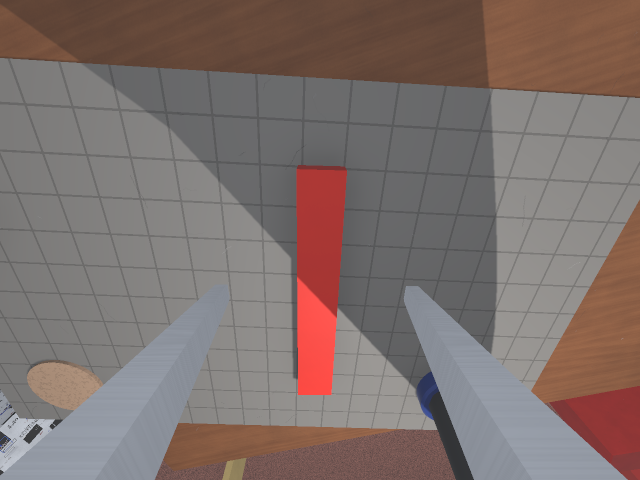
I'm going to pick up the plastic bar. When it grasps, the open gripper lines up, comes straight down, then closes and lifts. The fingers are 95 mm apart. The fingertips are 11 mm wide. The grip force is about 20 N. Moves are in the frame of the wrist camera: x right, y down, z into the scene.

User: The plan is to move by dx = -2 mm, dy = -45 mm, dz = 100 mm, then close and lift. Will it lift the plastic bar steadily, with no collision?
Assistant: Yes.

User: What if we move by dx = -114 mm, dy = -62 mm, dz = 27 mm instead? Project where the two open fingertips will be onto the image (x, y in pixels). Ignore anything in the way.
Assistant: [65, 185] and [214, 186]

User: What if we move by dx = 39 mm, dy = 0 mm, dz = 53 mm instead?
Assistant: [306, 277] and [434, 278]
